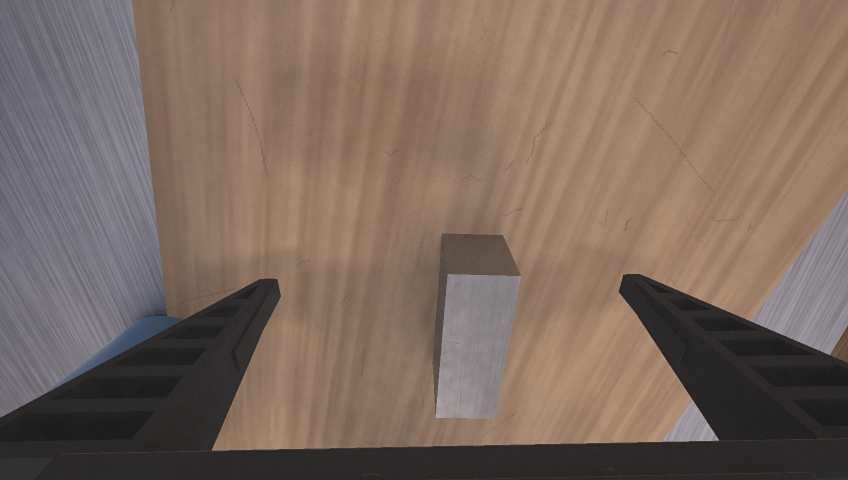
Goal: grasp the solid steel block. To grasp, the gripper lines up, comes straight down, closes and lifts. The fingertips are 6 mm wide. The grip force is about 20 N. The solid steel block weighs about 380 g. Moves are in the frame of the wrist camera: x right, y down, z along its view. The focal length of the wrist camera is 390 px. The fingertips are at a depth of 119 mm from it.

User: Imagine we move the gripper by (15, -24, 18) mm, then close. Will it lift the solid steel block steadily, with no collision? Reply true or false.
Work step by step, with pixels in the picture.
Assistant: Open fingertips: (340, 211) and (635, 208)
Their height above the table: 10 mm
Way in: clear.
Between the pads: nothing. They close 10 mm to the side of it.
Answer: false

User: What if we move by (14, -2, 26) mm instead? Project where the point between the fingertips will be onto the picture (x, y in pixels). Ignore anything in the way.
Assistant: (483, 270)

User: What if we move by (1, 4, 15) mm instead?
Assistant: (451, 293)

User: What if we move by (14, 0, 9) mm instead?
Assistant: (492, 282)

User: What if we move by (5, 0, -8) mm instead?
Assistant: (471, 288)

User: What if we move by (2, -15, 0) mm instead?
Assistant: (456, 236)
